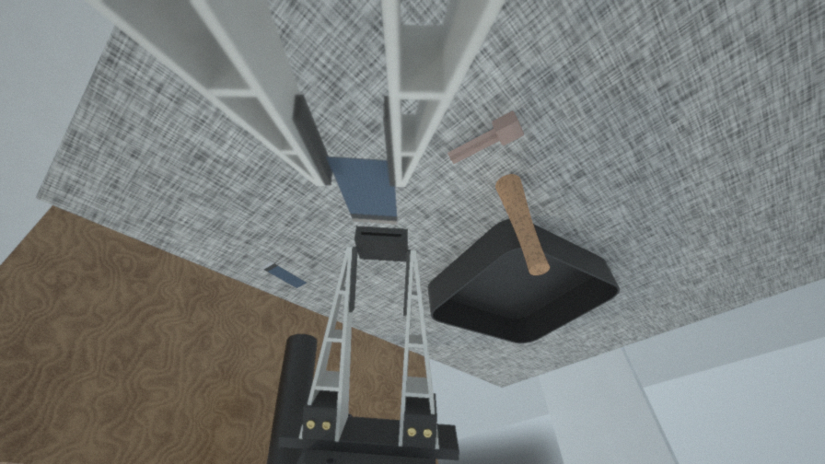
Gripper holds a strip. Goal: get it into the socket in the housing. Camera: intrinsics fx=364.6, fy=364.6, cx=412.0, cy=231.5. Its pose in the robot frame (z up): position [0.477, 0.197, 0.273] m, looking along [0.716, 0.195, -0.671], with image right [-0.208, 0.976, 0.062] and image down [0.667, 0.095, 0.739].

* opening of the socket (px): (381, 234)
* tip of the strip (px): (375, 222)
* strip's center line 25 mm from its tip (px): (370, 200)
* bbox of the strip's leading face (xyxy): [354, 220, 396, 224]
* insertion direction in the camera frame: [0.00, 0.49, 0.87]
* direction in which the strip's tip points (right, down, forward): [-0.02, 0.30, 0.96]
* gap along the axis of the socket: 27.6 mm
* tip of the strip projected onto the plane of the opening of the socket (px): (380, 250)
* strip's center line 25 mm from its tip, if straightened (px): (369, 188)
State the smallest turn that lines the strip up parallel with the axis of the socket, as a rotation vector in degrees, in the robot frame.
[3, -12, 0]
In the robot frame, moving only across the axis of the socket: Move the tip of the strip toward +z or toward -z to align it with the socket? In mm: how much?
9.2 mm -z
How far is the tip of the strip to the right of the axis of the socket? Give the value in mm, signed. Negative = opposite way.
-1.8
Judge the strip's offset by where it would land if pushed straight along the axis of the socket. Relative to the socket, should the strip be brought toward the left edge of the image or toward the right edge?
It should be brought toward the right edge.
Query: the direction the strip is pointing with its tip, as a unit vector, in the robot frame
[0.88, 0.20, -0.42]
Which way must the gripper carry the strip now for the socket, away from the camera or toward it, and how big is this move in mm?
Away from the camera, 9.3 mm.
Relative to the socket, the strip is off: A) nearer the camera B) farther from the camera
A
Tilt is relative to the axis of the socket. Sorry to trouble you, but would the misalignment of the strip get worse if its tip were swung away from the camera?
Yes
